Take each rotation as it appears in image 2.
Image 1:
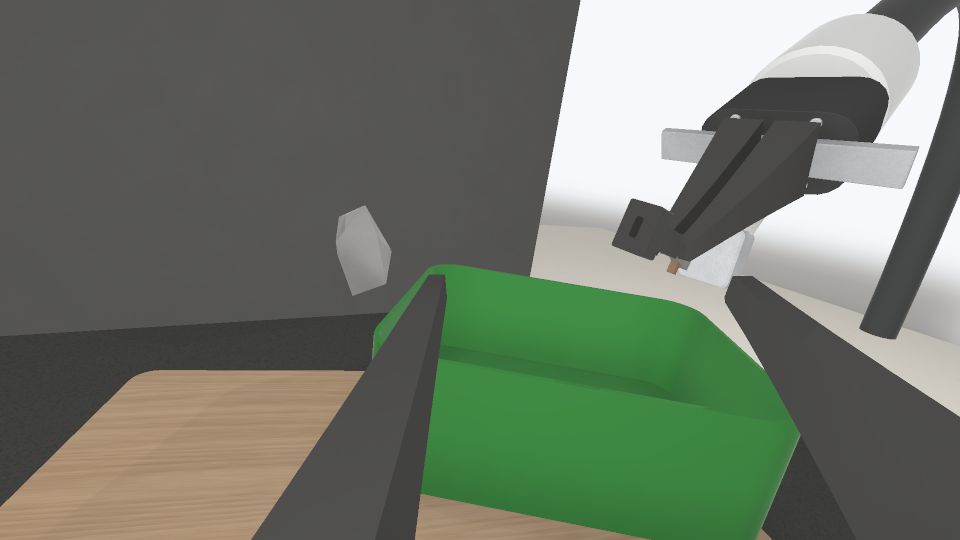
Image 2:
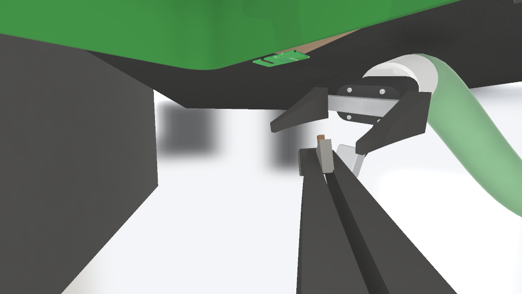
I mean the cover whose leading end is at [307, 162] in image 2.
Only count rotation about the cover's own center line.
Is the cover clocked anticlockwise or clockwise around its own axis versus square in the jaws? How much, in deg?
anticlockwise, 4 deg
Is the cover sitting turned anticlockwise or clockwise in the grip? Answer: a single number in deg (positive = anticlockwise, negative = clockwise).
4
